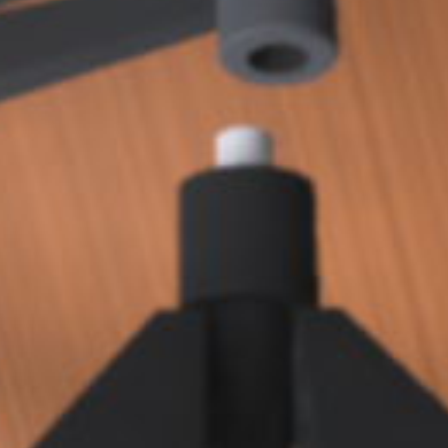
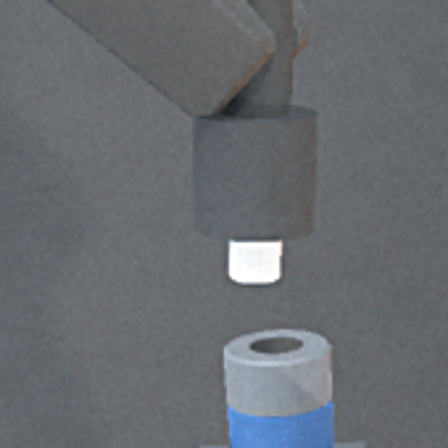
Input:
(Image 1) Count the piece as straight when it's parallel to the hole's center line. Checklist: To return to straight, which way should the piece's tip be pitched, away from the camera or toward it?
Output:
The tip should be pitched 4° away from the camera.

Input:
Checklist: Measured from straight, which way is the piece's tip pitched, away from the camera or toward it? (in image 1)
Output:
The tip is pitched 4° toward the camera.

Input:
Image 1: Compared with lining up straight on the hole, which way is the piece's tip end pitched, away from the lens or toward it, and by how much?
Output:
Toward the lens, 4°

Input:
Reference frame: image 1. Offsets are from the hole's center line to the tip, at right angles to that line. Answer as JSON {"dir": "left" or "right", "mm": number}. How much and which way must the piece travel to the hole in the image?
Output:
{"dir": "right", "mm": 4}

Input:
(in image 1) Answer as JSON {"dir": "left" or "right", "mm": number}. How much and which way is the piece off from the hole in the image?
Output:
{"dir": "left", "mm": 4}

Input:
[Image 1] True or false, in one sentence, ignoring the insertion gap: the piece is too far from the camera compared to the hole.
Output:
False, it is not too far from the camera.

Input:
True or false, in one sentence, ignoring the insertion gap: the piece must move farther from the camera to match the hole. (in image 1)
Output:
True, it must move farther from the camera.
